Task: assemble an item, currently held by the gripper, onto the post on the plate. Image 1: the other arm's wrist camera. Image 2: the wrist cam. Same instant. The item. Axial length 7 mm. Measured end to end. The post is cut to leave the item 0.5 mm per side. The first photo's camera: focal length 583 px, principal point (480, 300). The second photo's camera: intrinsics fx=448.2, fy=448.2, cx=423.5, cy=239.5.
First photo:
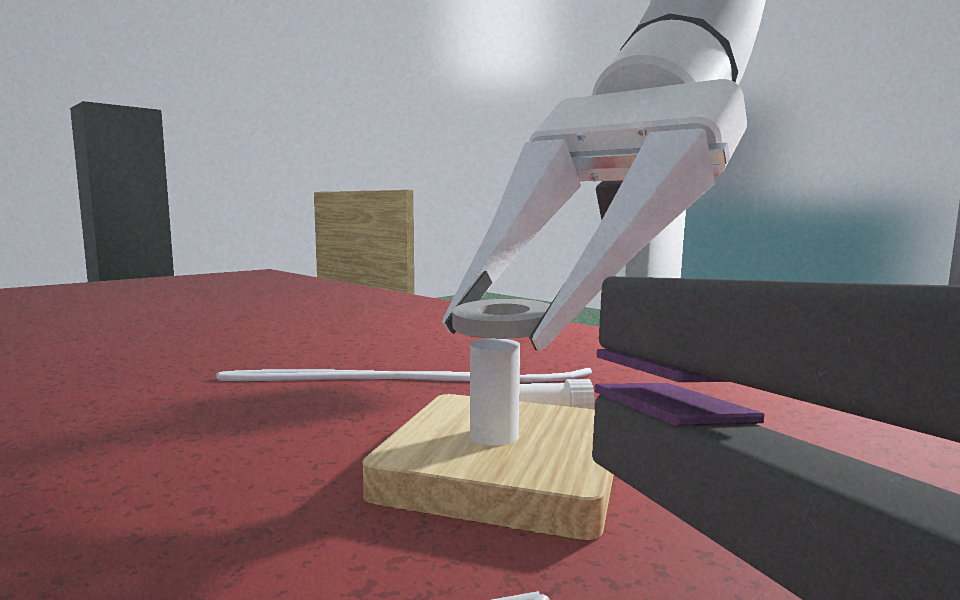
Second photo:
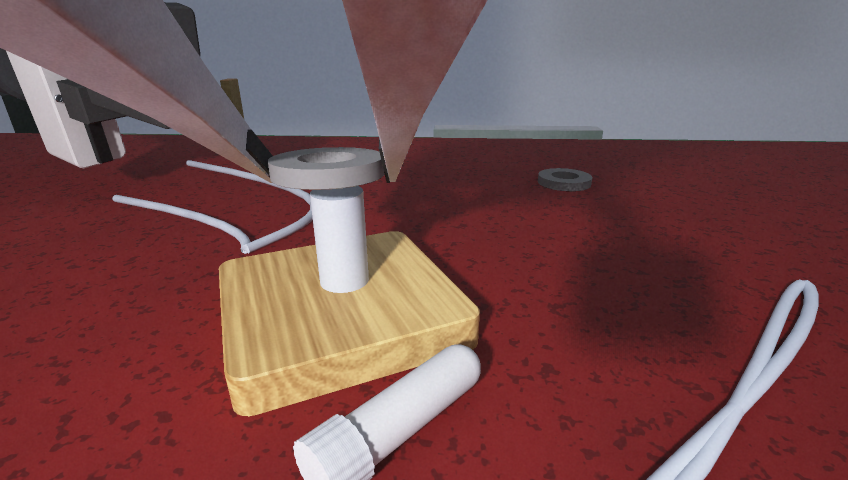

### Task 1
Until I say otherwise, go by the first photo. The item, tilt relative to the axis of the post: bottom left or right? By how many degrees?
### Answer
Right, 1.8 deg

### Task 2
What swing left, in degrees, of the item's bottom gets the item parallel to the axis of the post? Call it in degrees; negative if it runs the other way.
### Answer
+1.8

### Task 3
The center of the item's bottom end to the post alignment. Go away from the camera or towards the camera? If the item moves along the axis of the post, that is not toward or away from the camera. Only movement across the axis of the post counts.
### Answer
Towards

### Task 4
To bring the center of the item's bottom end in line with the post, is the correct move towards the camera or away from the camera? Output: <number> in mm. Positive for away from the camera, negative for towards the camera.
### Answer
-2

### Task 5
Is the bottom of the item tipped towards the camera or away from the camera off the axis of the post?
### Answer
Away

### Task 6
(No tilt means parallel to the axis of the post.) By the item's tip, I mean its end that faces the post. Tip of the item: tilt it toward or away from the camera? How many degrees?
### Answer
Toward, 2.5°
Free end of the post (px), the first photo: (495, 344)
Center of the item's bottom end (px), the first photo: (503, 325)
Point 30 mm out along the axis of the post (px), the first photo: (495, 272)
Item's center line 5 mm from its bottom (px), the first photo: (503, 313)
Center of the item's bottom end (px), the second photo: (328, 175)
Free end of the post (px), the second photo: (336, 191)
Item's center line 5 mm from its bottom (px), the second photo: (327, 162)
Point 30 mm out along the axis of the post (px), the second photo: (329, 114)
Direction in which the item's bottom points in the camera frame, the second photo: [0.01, 0.93, 0.37]
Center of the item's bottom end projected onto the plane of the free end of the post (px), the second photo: (330, 194)
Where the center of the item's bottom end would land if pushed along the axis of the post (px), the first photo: (503, 343)
